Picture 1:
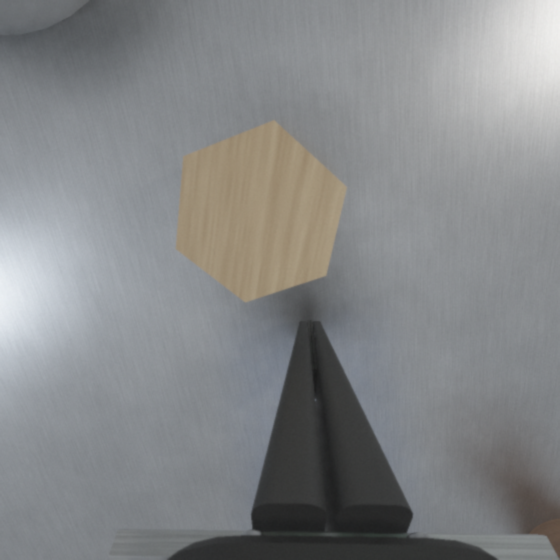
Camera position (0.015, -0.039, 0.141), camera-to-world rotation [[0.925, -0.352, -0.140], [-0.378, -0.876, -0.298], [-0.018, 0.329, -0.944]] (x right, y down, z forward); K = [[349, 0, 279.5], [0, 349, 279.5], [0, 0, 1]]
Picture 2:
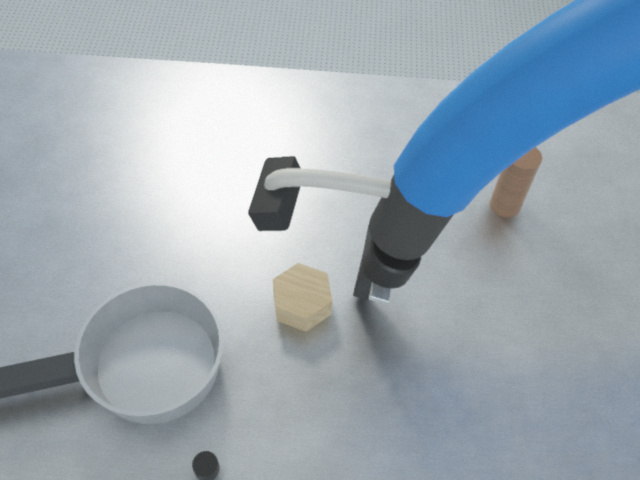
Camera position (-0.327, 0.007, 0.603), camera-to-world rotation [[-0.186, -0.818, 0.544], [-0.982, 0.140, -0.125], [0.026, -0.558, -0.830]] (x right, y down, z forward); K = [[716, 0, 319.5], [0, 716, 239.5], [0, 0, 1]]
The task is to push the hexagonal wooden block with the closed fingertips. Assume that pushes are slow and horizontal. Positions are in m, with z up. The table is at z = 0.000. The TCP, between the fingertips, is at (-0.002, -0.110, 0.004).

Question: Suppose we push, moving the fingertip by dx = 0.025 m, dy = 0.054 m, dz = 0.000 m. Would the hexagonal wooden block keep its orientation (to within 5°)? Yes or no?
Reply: No

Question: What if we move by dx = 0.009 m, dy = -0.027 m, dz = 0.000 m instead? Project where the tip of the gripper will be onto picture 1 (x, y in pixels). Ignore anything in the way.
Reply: (347, 375)
